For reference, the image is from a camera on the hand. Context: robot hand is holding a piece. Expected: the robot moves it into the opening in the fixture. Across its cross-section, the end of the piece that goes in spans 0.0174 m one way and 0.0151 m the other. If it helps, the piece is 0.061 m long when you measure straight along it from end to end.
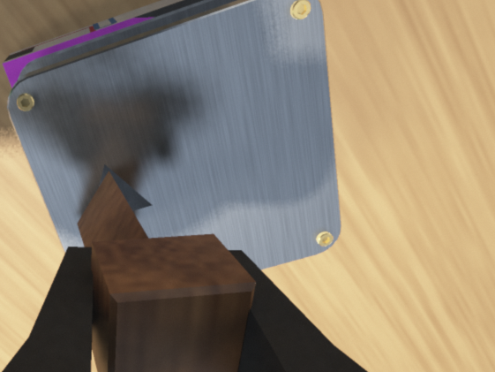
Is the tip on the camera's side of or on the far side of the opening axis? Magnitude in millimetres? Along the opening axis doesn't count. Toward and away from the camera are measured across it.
1 mm to the far side
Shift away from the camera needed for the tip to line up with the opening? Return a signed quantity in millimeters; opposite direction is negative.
-1
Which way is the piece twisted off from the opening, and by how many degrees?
Clockwise, 18°
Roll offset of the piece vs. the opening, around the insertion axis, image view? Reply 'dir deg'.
cw 18
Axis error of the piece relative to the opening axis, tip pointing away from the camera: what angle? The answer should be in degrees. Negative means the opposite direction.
1
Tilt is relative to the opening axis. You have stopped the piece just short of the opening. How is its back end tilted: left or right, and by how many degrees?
Right, 8°
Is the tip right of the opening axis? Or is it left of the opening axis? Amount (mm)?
2 mm left
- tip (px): x=107, y=205
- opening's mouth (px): x=115, y=198
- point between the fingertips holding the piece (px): x=152, y=261
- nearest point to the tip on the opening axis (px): x=115, y=199
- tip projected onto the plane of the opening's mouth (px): x=107, y=203
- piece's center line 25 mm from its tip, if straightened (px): x=114, y=251
